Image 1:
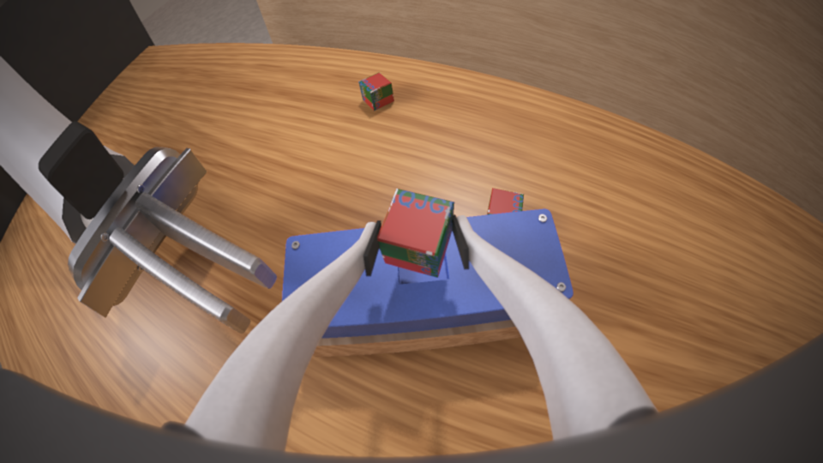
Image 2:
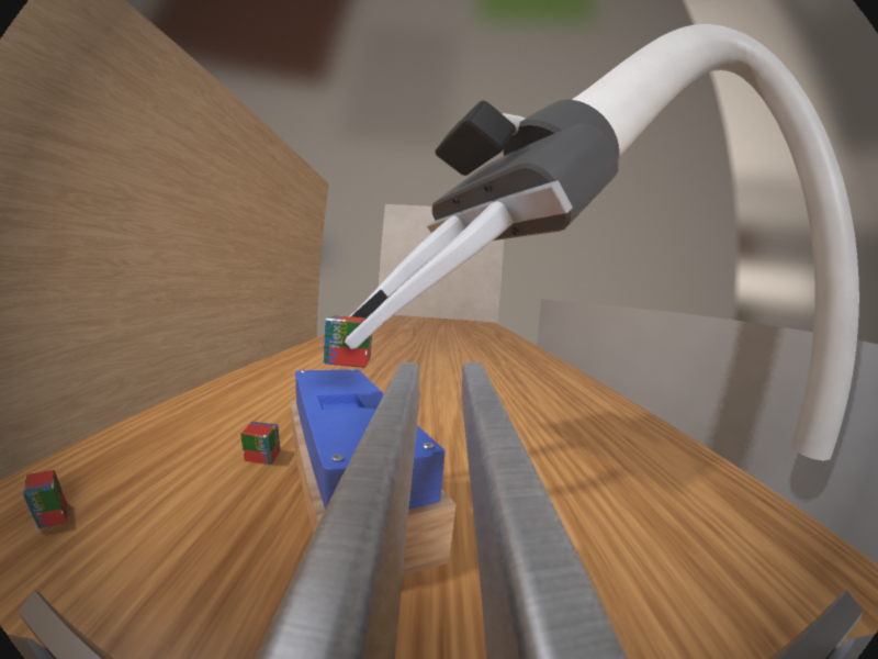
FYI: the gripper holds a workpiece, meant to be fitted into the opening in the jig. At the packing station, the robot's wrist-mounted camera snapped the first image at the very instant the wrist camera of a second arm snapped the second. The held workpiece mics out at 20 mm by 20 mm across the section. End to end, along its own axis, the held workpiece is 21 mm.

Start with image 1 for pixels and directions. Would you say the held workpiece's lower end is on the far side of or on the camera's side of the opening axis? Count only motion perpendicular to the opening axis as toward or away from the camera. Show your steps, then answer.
Image 1: bottom at (419, 246), opening at (421, 258)
Image 2: bottom at (348, 361), opening at (339, 401)
Let g be the gap along the axis, d the offset away from image 1's camera, and s the offset to the right in image 1
s ≈ -0.4 mm
In image 1 it looks 4.4 mm out along the axis: 0.4 g + 0.92 d = 4.4
In image 2 it looks 19.2 mm out along the axis: 0.94 g - 0.07 d + 0.33 s = 19.2
Solving: g = 20.3 mm, d = -4.0 mm
Answer: camera's side
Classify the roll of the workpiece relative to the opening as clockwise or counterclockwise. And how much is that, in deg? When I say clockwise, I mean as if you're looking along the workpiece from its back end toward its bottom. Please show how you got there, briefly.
Across its bottom, its midline runs from (395, 240) to (443, 253)
Matched to the opening, that would run from (394, 249) to (444, 244)
So it's rolled about 23° clockwise
Answer: 23° clockwise
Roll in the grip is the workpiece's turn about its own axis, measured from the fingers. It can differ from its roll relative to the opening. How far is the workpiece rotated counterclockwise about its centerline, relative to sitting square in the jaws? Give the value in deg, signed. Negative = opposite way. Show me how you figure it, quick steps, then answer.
Across its bottom, its midline runs from (395, 240) to (443, 253)
Square in the fingers, that would run from (394, 248) to (444, 245)
So it's rolled about 20° clockwise
Answer: -20
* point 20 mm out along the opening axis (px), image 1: (419, 237)
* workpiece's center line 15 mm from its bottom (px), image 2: (349, 331)
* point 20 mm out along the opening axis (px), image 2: (339, 362)
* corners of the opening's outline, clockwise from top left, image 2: (316, 395), (354, 393), (365, 407), (322, 409)
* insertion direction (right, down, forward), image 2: [-0.07, 0.99, 0.12]
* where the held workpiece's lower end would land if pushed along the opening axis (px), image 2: (347, 400)
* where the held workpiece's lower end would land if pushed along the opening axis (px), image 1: (422, 267)
